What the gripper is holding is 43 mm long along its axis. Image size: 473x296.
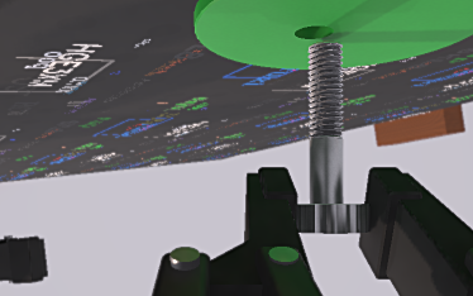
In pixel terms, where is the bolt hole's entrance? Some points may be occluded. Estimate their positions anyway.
(314, 32)
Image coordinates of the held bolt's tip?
(325, 45)
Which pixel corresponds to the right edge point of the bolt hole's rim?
(333, 31)
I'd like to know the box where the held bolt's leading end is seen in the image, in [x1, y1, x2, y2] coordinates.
[308, 40, 342, 50]
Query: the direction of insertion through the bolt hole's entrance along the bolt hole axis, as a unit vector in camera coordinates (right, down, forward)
[0.00, -1.00, 0.04]
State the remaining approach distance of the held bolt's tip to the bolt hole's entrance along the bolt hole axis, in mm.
1.9 mm
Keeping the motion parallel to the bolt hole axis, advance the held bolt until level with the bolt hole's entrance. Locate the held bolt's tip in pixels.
(325, 37)
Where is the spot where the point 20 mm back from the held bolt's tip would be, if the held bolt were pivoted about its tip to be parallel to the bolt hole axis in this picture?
(326, 130)
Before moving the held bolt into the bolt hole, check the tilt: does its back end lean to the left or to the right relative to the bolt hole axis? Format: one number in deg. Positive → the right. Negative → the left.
-0.1
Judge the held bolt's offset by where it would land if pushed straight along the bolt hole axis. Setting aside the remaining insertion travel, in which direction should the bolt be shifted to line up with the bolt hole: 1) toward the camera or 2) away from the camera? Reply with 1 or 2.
1
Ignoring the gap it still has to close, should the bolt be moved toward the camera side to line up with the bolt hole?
Yes
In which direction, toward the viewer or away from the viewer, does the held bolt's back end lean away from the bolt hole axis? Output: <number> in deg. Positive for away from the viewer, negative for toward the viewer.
+1.1
